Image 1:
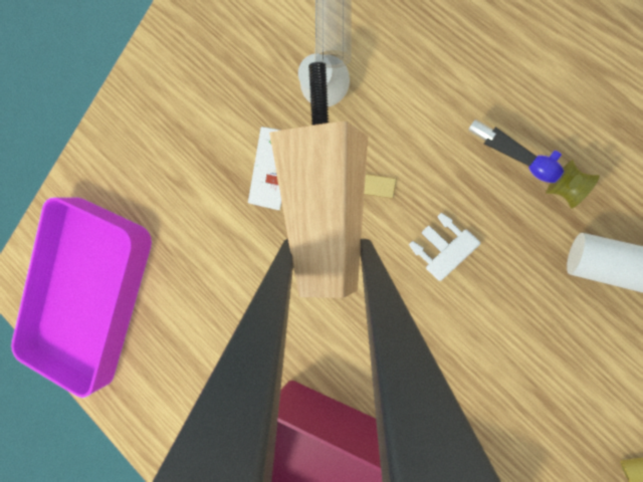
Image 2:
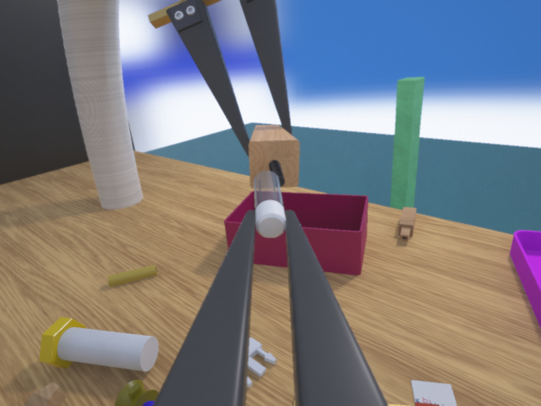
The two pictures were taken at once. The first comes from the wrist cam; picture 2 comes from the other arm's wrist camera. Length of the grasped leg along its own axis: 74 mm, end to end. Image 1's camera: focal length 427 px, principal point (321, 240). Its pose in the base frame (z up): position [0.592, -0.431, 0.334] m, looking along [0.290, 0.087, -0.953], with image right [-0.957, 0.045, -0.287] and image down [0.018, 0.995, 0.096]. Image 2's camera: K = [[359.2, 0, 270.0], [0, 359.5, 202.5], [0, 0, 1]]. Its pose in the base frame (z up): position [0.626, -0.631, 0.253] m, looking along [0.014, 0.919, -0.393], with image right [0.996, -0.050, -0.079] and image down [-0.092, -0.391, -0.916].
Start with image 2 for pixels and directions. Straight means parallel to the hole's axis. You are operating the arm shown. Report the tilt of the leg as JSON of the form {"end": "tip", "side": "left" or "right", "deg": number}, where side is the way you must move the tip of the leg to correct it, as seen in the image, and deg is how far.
{"end": "tip", "side": "left", "deg": 1.7}
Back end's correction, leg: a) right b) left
a
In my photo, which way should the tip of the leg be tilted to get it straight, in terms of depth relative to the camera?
Away from the camera
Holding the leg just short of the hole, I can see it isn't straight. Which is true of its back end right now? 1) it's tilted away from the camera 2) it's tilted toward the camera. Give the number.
1
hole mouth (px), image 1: (333, 59)
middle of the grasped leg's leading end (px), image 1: (317, 64)
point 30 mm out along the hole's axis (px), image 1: (333, 152)
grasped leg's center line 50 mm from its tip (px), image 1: (325, 219)
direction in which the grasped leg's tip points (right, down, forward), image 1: [-0.05, -1.00, -0.02]
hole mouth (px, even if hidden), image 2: (266, 181)
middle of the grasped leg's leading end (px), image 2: (278, 182)
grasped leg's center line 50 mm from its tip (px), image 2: (270, 148)
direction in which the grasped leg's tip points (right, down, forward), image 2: [0.08, 0.44, -0.89]
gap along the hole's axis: 0.5 mm
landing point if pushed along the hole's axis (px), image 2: (278, 182)
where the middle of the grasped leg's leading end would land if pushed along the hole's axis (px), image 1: (317, 63)
